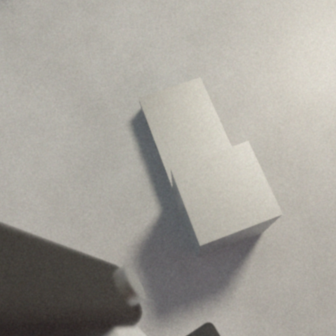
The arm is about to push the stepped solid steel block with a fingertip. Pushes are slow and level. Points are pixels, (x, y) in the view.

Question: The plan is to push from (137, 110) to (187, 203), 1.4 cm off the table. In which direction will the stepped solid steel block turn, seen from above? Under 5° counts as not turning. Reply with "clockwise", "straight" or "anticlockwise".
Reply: anticlockwise
